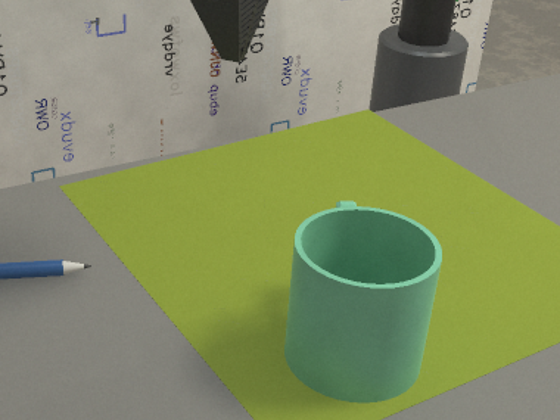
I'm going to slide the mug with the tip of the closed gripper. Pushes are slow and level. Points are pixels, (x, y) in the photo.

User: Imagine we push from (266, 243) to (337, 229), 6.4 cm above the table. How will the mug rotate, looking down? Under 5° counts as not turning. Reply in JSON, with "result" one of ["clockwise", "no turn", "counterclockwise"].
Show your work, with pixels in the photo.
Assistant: In the photo, it goes mostly right.
The center of mass is at (356, 304). Projected to the push's height, it's at (362, 261).
The push's line passes above the center of mass.
Pushing right, above the center of mass, turns it clockwise.
Answer: {"result": "clockwise"}
